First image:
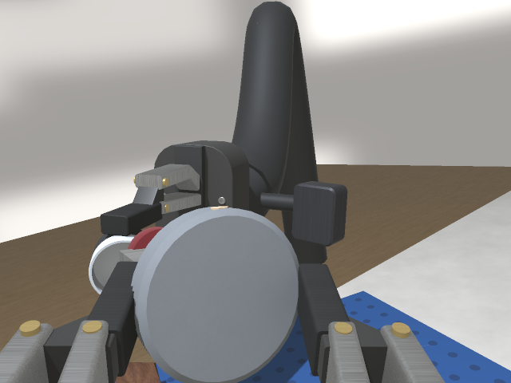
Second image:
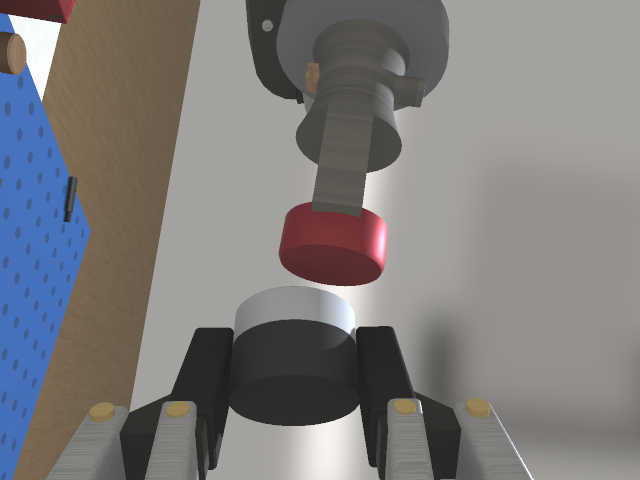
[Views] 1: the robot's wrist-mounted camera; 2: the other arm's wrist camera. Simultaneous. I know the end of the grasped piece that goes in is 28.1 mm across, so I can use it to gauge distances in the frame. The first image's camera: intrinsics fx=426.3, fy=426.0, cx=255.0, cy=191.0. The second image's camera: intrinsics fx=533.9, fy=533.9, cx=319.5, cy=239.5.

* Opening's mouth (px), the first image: [124, 271]
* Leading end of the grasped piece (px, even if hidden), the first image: [155, 255]
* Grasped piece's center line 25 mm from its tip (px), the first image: [170, 264]
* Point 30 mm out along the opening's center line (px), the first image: [121, 297]
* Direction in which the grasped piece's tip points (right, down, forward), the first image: [-0.47, -0.02, 0.88]
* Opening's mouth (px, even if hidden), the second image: [295, 318]
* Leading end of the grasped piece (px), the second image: [330, 267]
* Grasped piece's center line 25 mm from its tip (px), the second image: [342, 185]
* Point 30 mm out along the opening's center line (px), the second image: [296, 234]
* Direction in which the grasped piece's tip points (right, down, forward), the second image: [-0.14, 0.89, -0.43]
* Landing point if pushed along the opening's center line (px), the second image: [331, 288]
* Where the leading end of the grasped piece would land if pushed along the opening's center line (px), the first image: [154, 251]
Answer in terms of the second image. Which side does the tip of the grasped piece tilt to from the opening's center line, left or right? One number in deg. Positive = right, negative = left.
-9
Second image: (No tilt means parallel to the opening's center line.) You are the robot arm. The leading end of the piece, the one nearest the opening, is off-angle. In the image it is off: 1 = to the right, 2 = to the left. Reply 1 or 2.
2
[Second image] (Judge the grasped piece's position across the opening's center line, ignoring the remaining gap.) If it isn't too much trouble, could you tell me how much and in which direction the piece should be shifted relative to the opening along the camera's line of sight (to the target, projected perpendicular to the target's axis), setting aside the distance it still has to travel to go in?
14.7 mm away from the camera
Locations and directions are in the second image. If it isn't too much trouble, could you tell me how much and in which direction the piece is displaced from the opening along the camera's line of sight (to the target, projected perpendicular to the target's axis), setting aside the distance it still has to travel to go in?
14.7 mm toward the camera
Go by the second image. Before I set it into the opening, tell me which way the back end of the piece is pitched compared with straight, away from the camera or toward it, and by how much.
Toward the camera by 13°
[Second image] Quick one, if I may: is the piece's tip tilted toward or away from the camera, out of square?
Away
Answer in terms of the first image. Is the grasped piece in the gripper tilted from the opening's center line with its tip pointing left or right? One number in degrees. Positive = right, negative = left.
-13
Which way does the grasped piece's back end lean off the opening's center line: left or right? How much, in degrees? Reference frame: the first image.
13° right
